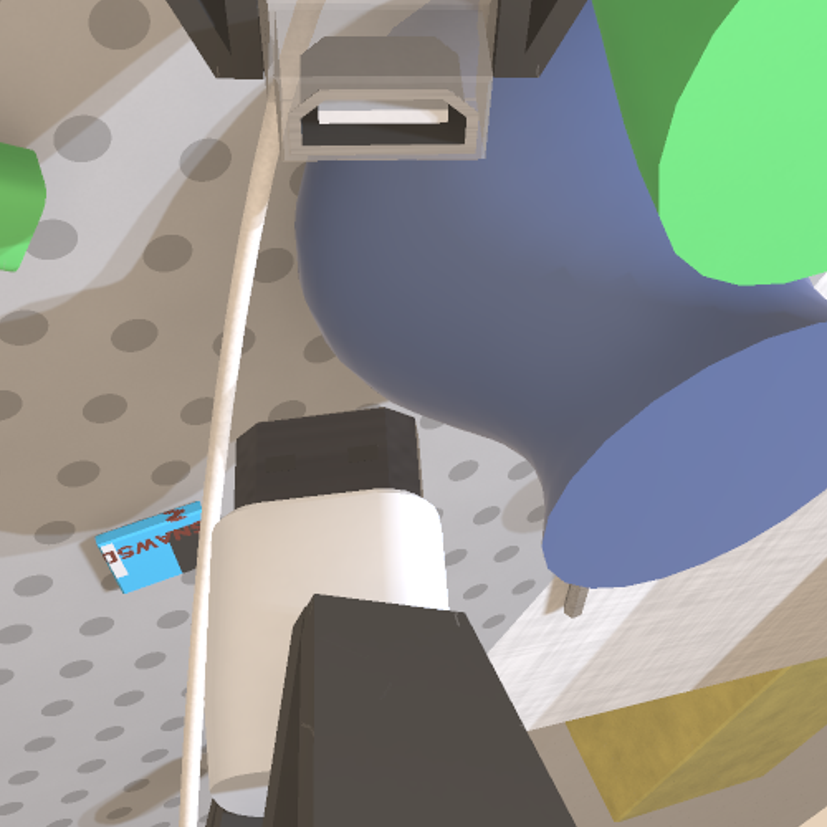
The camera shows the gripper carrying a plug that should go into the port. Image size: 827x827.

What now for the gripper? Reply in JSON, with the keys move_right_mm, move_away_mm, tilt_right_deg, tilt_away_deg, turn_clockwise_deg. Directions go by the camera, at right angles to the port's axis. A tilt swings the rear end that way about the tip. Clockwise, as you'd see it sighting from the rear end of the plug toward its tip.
{"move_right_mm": 5.7, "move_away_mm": -8.5, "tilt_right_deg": 0, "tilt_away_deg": -1, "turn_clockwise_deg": 8}
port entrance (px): (384, 122)
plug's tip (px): (326, 429)
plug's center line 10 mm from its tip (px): (328, 540)
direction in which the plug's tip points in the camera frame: [-0.08, -0.82, 0.57]
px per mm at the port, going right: 11.6
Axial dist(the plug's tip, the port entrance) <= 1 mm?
no
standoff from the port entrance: 26.4 mm
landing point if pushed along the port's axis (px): (322, 200)
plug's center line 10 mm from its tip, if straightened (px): (327, 539)
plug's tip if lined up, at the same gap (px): (399, 354)
